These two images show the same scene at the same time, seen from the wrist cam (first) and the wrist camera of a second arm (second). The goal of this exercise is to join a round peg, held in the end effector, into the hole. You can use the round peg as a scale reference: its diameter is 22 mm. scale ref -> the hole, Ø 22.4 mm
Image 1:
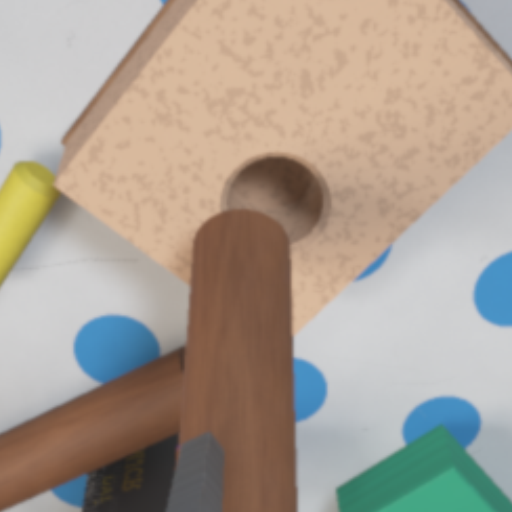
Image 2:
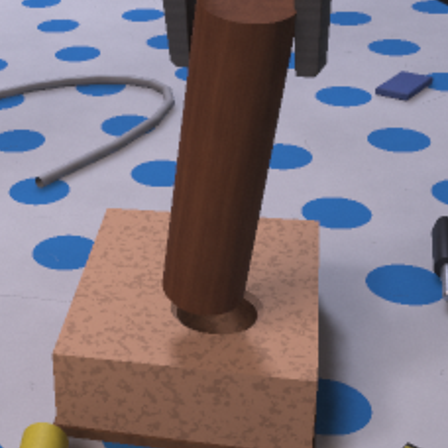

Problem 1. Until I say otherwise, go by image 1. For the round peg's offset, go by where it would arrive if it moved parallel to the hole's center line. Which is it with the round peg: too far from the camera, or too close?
Too far from the camera, 3.8 mm.
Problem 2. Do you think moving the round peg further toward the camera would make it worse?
No
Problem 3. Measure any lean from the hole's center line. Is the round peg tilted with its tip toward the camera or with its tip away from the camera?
It's tilted 12° with its tip toward the camera.
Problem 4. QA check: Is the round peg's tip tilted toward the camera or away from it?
The tip is tilted 12° toward the camera.
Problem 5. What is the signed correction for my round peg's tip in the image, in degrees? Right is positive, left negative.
-3°
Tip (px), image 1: (241, 249)
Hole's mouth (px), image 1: (275, 206)
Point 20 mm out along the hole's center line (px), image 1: (279, 247)
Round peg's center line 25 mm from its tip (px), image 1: (240, 328)
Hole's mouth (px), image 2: (216, 308)
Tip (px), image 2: (203, 286)
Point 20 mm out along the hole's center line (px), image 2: (218, 247)
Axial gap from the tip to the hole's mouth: 12.3 mm
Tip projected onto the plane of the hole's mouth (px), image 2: (202, 324)
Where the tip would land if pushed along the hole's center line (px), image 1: (240, 224)
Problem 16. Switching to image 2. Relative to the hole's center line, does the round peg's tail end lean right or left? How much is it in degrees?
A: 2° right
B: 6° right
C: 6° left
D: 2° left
B
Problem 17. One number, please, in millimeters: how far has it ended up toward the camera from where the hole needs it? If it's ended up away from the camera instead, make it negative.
+8.3 mm
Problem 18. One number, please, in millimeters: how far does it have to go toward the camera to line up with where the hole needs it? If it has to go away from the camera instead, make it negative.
-8.3 mm
